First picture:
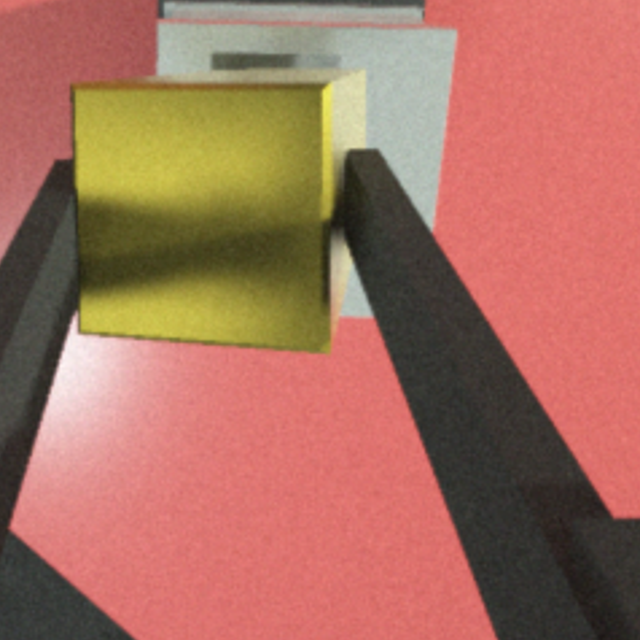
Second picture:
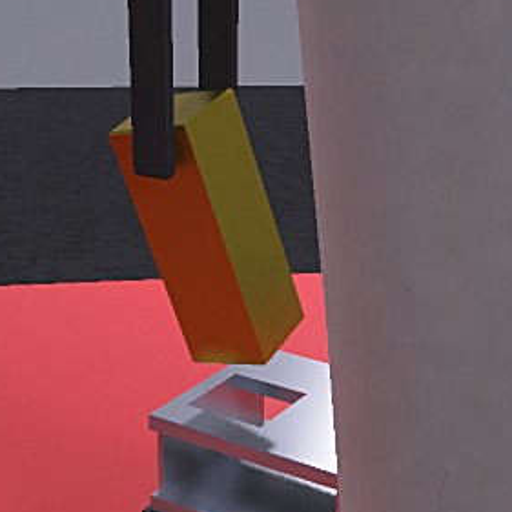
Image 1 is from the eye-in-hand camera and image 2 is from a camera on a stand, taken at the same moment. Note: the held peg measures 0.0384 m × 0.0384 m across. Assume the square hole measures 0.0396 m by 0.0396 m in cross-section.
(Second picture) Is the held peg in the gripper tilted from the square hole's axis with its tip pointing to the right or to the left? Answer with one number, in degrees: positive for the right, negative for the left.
17
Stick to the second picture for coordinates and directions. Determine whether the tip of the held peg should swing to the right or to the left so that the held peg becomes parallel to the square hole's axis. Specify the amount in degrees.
Left, 17 degrees
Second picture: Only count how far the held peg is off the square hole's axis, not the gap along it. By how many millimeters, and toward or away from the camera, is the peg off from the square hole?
4 mm away from the camera.
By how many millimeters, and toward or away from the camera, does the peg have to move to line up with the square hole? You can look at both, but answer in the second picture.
4 mm toward the camera.
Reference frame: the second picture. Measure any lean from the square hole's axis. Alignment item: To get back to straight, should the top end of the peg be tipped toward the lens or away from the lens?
The top end should be tipped 6° away from the lens.
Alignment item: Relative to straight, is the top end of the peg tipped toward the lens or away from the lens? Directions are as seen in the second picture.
The top end is tipped 6° toward the lens.
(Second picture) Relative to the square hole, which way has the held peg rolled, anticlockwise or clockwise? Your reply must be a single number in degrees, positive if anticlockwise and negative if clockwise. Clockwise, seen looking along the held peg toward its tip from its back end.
3
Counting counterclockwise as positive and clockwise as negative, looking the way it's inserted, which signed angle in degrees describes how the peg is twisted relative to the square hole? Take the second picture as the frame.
3°
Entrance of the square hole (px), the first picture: (273, 116)
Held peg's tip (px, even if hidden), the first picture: (295, 138)
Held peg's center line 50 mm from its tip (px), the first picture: (266, 161)
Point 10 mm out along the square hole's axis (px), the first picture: (275, 125)
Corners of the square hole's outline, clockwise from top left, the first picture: (211, 52), (341, 55), (331, 177), (208, 174)
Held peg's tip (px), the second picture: (250, 341)
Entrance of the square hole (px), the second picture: (247, 399)
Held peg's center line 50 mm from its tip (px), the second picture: (216, 244)
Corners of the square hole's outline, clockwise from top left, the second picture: (186, 404), (235, 373), (307, 393), (260, 427)
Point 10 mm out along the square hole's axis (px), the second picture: (247, 379)
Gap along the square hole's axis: 27 mm
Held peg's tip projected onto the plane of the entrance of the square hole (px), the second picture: (249, 395)
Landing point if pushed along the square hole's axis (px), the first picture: (286, 111)
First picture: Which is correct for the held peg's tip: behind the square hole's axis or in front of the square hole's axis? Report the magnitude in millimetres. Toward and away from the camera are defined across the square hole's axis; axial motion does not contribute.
0 mm
